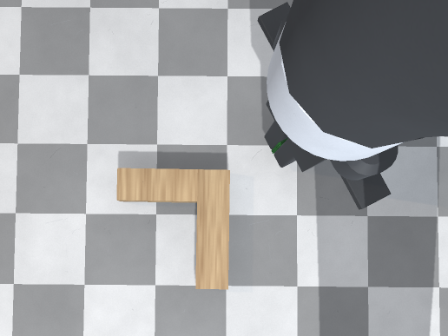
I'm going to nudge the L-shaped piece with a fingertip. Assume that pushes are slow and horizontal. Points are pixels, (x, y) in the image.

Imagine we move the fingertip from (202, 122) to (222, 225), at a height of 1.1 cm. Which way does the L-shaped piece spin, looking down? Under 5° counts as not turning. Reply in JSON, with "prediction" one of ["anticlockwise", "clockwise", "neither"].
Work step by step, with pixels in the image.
In the image, it goes mostly down.
The center of mass is at (190, 211).
The push's line passes right of the center of mass.
Pushing down, right of the center of mass, turns it clockwise.
Answer: {"prediction": "clockwise"}
